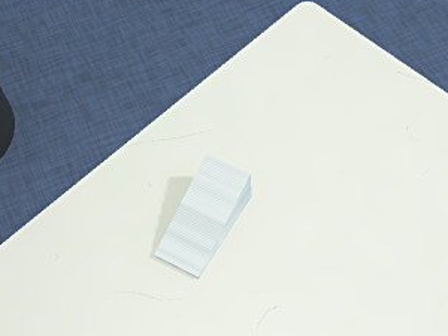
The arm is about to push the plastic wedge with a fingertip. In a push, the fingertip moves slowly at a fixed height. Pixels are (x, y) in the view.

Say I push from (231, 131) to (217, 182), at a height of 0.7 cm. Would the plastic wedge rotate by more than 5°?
No.
